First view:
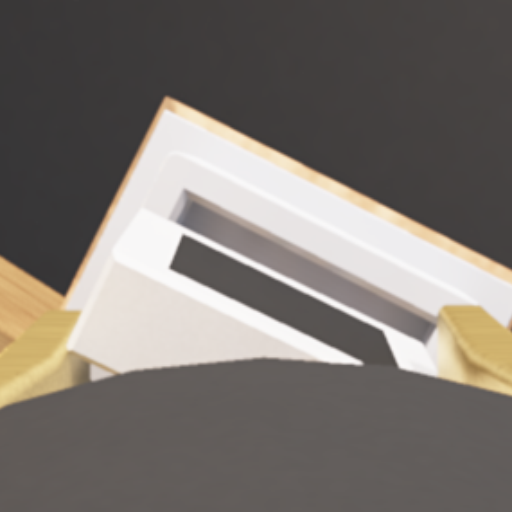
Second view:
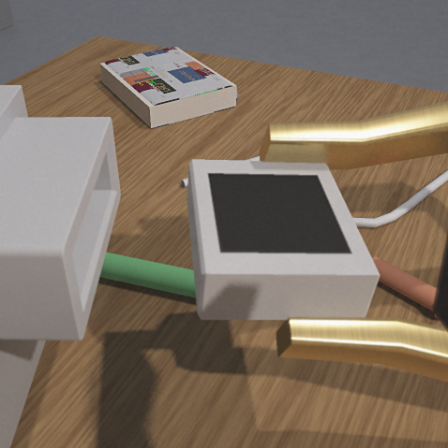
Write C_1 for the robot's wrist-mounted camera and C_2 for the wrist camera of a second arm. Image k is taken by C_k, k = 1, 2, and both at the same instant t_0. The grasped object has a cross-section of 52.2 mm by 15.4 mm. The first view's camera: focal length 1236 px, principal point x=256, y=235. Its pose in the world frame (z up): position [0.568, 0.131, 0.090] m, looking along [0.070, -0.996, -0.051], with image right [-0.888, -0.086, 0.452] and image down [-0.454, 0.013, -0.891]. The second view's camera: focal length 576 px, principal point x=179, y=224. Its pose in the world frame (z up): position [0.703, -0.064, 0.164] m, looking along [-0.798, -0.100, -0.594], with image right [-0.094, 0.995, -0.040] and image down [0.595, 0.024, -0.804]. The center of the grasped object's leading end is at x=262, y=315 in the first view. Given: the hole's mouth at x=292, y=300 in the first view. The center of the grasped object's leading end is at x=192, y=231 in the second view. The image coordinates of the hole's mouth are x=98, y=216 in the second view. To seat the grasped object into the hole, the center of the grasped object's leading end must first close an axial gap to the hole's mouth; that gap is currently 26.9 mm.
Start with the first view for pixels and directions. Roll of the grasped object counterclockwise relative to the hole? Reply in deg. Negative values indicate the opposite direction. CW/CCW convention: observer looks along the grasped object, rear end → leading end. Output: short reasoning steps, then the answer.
Across its leading end, its midline runs from x=127, y=250 to x=395, y=380
Matched to the hole, that would run from x=128, y=249 to x=395, y=381
So it's rolled about 0°
Answer: 0
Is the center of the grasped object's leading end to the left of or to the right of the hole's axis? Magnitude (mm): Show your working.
Leading end at x=262, y=315, hole at x=292, y=300
Gap along the axis ≈ 26.9 mm
Pushed straight in, it lands at x=270, y=302
Its miss has a component of 21.6 px left
Scale that way ≈ 5.26 px/mm
Offset = 21.6 / 5.26 = 4.1 mm
Answer: Left, 4.1 mm
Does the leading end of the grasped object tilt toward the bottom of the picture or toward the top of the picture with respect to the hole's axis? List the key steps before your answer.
Leading end at x=262, y=315
20 mm back along its center line: x=263, y=344
If it were straight, that would be at x=255, y=327
The difference has a component of 16.8 px toward the bottom of the picture
At about 6.55 px/mm, that's 16.8 / 6.55 = 2.6 mm
Its rear end leans asin(2.6 / 20) = 7° that way, so its leading end points toward the top of the picture
Answer: Up
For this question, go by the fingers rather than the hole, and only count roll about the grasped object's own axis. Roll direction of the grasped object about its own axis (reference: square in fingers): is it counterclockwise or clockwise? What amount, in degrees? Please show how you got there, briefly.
Across its leading end, its midline runs from x=127, y=250 to x=395, y=380
Square in the fingers, that would run from x=113, y=317 to x=412, y=313
So it's rolled about 27° clockwise
Answer: Clockwise, 27°
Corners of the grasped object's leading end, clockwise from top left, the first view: x=145, y=214, x=414, y=345, x=377, y=414, x=110, y=286
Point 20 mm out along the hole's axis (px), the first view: x=288, y=309
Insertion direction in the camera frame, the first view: [0.06, -0.03, 1.00]
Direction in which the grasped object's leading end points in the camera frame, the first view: [0.00, -0.15, 0.99]
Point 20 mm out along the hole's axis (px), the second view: x=168, y=217
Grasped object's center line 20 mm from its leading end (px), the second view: x=264, y=232
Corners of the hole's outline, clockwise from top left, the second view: x=110, y=145, x=116, y=190, x=83, y=304, x=74, y=254
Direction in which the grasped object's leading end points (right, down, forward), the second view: [-1.00, -0.01, -0.06]
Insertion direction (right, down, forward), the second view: [-1.00, -0.01, 0.08]
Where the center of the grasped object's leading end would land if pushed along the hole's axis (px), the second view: x=97, y=230
